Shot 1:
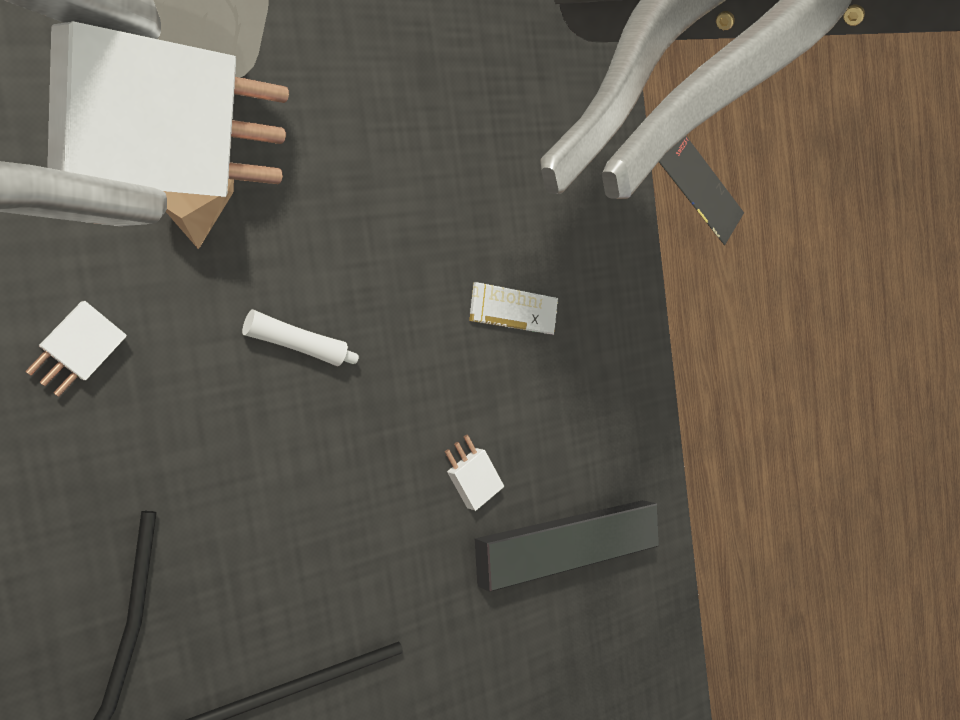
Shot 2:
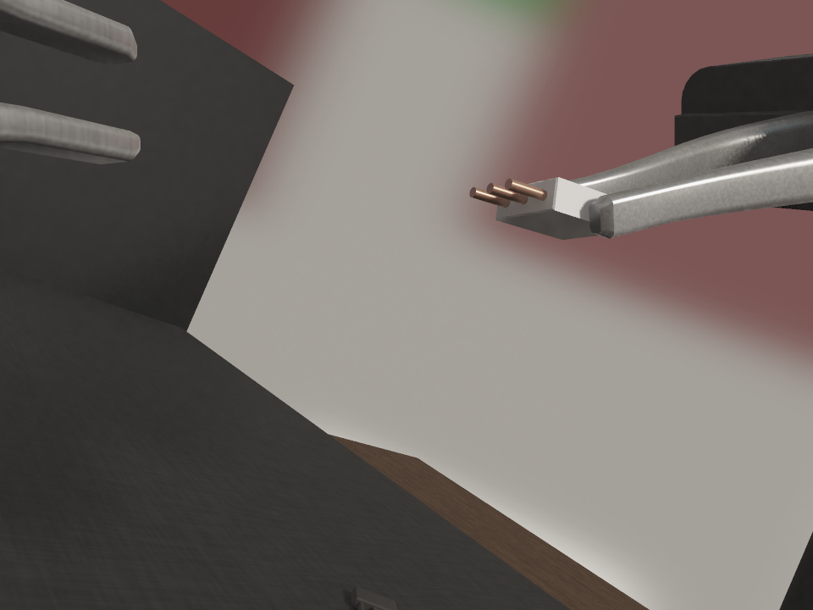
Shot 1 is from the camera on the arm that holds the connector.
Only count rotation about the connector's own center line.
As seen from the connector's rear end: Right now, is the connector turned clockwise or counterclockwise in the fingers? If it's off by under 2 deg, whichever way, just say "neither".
clockwise
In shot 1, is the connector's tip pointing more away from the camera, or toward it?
away
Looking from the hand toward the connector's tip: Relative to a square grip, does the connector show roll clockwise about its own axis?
yes
